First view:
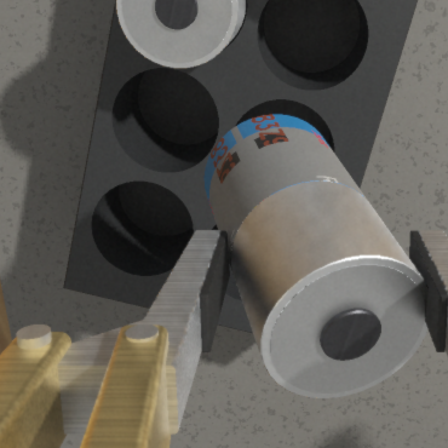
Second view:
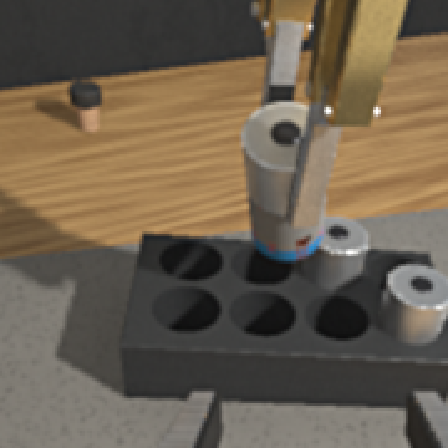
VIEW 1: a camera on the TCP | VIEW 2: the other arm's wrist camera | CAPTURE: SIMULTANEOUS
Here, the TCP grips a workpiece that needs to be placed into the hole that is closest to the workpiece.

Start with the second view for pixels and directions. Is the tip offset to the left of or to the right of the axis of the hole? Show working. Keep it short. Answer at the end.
Tip at (287, 230), hole at (263, 312)
Gap along the axis ≈ 48.9 mm
Pushed straight in, it lands at (276, 308)
Its miss has a component of 12.6 px right
Scale that way ≈ 1.96 px/mm
Offset = 12.6 / 1.96 = 6.4 mm
Answer: Right
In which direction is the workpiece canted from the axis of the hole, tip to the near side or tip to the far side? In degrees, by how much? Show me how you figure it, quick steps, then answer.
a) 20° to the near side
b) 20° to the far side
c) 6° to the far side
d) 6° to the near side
If it were straight, the workpiece would be seen about 55° from end-on
It's seen about 35° from end-on
Its back end leans 55 - 35 = 20° to the near side, so its tip points to the far side
Answer: b
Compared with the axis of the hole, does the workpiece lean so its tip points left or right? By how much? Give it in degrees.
Right, 5°
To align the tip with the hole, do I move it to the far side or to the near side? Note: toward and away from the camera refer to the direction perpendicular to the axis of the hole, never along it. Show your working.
The second view: tip at (287, 230), hole at (263, 312)
The first view: tip at (268, 173), hole at (281, 151)
Let g be the gap along the axis, d the offset away from the second view's camera, and s the offset to the right in the second view
s ≈ 6.4 mm
In the second view it looks 38.7 mm out along the axis: 0.73 g + 0.68 d - 0.01 s = 38.7
In the first view it looks -2.6 mm across the axis (right is positive): -0.97 d + 0.24 s = -2.6
Solving: g = 49.1 mm, d = 4.3 mm
Answer: Near side
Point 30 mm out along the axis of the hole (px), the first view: (278, 179)
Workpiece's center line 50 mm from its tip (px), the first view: (330, 295)
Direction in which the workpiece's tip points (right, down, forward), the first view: [-0.28, -0.48, 0.83]
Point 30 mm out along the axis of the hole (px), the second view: (268, 266)
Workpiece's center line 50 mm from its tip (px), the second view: (286, 155)
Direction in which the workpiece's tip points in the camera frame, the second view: [-0.01, 0.41, 0.91]
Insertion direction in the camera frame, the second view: [-0.13, 0.69, 0.71]
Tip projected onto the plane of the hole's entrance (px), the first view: (276, 128)
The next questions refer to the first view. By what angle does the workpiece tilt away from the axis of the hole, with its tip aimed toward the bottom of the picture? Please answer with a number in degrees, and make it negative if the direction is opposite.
-12
